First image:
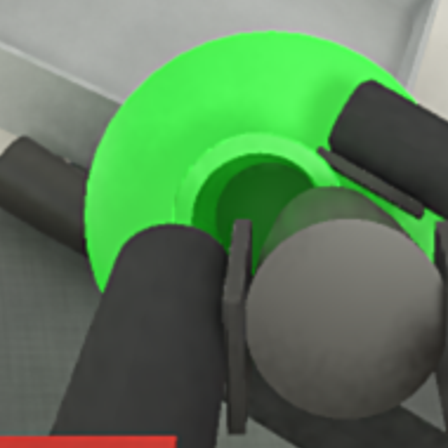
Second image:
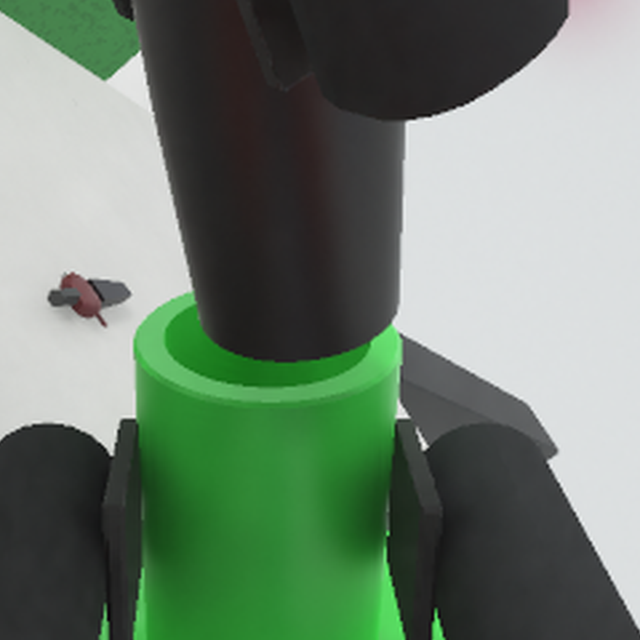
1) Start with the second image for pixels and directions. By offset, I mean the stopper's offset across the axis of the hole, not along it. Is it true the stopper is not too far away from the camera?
Yes

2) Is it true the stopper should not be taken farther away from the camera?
No

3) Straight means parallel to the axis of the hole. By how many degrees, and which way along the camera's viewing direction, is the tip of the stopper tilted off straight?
5° away from the camera

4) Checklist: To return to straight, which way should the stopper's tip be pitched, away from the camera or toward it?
The tip should be pitched 5° toward the camera.

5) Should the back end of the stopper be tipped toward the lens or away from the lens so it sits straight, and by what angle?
Away from the lens, 5°

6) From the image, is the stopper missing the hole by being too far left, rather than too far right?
No

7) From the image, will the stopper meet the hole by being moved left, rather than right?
Yes

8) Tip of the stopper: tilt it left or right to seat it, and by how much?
Left by 6°

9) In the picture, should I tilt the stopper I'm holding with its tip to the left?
Yes
